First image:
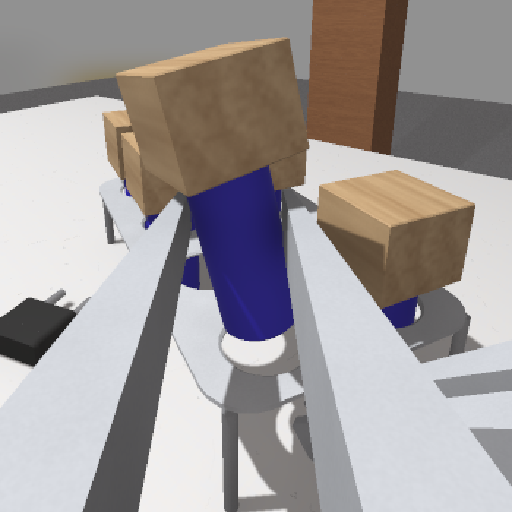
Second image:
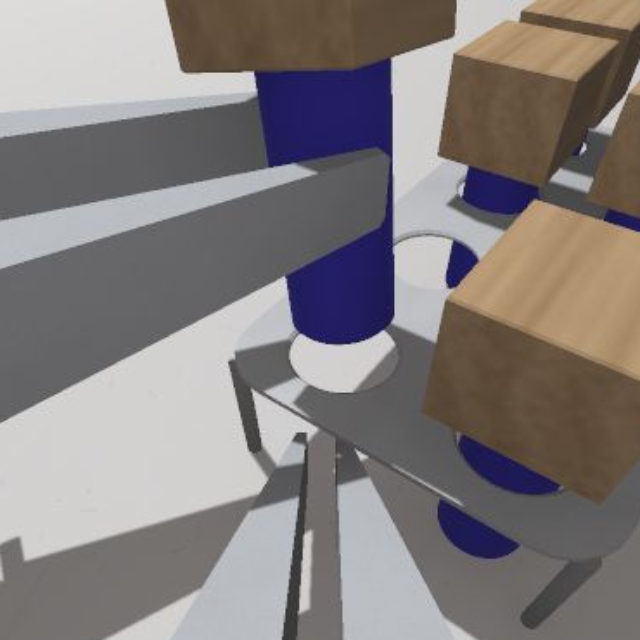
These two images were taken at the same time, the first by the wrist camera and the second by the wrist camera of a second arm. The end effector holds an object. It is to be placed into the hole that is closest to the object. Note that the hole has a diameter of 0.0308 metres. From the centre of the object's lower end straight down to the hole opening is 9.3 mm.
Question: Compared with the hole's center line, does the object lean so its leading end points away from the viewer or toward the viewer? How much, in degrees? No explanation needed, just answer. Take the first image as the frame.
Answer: 1 degree toward
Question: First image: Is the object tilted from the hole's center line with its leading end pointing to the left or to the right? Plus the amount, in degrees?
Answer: 13 degrees right
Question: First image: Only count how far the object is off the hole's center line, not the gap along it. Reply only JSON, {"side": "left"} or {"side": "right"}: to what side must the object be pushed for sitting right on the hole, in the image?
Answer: {"side": "right"}
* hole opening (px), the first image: [265, 340]
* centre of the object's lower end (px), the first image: [262, 318]
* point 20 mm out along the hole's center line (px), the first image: [266, 292]
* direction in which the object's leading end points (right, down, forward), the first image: [0.22, 0.92, 0.33]
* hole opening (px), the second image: [344, 349]
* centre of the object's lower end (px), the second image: [343, 321]
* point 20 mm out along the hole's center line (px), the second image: [345, 291]
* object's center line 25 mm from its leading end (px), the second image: [336, 228]
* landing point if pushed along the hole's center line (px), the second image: [343, 346]
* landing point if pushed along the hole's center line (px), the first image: [262, 340]
